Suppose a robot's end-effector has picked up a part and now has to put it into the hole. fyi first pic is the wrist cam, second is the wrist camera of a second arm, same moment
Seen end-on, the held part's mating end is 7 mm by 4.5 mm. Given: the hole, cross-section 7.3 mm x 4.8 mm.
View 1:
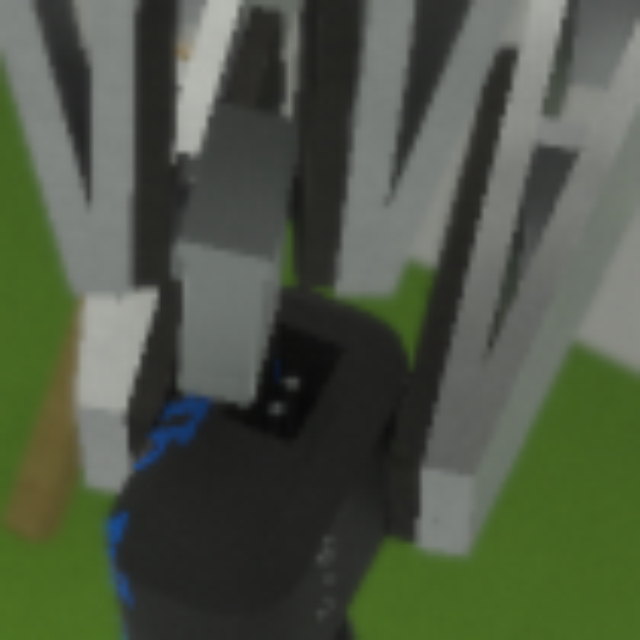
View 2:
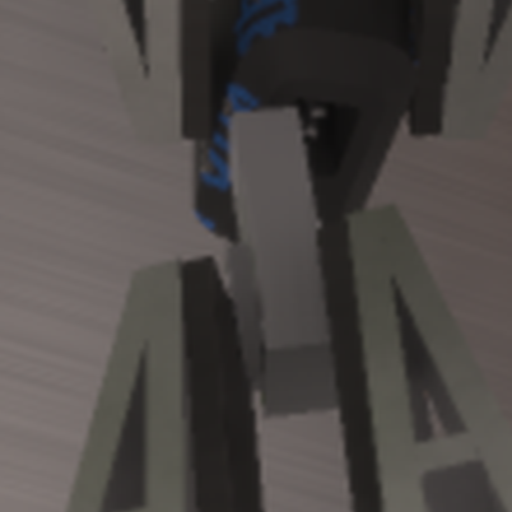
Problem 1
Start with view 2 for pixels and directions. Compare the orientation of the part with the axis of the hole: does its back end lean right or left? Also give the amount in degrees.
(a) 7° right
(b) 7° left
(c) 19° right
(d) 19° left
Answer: a

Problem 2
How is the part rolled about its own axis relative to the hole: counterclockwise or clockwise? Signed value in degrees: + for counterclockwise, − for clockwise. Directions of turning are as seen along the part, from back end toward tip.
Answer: 13

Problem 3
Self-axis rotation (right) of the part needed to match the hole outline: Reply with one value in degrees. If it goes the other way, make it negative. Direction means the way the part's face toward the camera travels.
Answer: 13

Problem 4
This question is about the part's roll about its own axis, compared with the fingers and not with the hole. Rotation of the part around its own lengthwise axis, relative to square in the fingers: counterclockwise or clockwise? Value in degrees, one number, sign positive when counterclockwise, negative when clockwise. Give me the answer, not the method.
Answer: -14

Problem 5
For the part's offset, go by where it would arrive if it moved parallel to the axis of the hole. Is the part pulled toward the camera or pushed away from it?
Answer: pulled

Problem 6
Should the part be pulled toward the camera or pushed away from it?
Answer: pushed

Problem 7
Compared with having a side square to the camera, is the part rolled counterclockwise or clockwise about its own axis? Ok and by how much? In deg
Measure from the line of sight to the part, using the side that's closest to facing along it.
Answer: Clockwise, 7°

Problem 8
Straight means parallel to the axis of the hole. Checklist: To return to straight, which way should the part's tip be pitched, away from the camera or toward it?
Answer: The tip should be pitched 5° away from the camera.

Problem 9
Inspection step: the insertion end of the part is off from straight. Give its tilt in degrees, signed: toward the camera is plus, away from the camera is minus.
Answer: 5°

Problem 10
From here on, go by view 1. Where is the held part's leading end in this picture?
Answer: x=227, y=348

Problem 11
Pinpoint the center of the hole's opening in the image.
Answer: x=283, y=381

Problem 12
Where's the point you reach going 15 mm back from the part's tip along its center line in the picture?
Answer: x=239, y=218

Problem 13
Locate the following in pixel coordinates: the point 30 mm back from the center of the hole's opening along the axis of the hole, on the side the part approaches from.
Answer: x=261, y=45

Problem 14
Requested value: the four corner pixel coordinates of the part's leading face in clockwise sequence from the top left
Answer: x=203, y=287, x=277, y=304, x=251, y=409, x=175, y=392

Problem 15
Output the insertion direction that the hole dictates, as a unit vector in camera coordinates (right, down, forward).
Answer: [0.07, 0.44, 0.90]

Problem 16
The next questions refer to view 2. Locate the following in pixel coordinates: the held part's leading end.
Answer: x=262, y=139

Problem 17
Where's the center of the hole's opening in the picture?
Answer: x=315, y=139

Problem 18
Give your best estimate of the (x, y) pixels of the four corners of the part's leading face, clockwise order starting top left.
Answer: x=229, y=110, x=297, y=103, x=294, y=167, x=229, y=174

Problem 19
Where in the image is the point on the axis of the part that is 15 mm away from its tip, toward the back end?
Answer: x=295, y=328

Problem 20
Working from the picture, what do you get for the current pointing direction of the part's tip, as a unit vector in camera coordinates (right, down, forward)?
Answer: [-0.12, -0.88, 0.45]

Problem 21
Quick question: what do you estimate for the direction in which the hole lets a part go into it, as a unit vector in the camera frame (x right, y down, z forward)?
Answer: [0.00, -0.85, 0.53]

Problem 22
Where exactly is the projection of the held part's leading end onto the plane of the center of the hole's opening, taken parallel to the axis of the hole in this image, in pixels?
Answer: x=262, y=129

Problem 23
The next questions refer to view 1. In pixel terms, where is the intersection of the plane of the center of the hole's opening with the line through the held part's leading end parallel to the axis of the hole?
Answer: x=227, y=356
